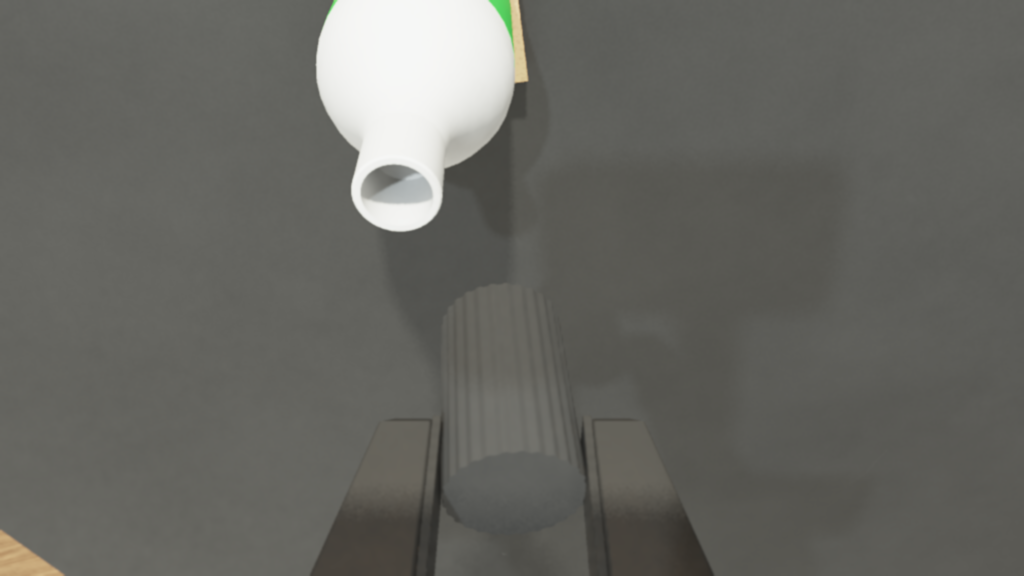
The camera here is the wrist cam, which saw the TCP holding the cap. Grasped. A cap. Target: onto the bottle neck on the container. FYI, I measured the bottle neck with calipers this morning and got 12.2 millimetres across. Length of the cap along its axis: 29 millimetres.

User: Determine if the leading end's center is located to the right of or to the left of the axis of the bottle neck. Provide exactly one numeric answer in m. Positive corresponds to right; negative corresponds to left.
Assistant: 0.0158
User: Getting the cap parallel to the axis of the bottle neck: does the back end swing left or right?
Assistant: left
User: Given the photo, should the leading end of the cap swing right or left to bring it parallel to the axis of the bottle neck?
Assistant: right
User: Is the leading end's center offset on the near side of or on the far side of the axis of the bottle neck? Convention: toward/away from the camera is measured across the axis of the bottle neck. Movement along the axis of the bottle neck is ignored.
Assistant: far side
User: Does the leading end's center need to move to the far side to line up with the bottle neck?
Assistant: no
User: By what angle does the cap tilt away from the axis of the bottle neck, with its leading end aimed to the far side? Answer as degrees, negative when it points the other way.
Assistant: -1
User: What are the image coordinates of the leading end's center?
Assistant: (500, 327)
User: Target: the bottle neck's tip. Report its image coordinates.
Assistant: (396, 195)
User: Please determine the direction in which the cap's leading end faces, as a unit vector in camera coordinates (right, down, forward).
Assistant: [-0.07, -0.66, 0.75]
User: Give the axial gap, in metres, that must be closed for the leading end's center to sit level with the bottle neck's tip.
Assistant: 0.0047 m
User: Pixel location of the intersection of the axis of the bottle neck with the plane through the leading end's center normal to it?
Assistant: (393, 215)
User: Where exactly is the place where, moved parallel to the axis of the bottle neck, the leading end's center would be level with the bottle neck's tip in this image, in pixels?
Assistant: (500, 306)
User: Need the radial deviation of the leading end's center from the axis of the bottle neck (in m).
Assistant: 0.0248
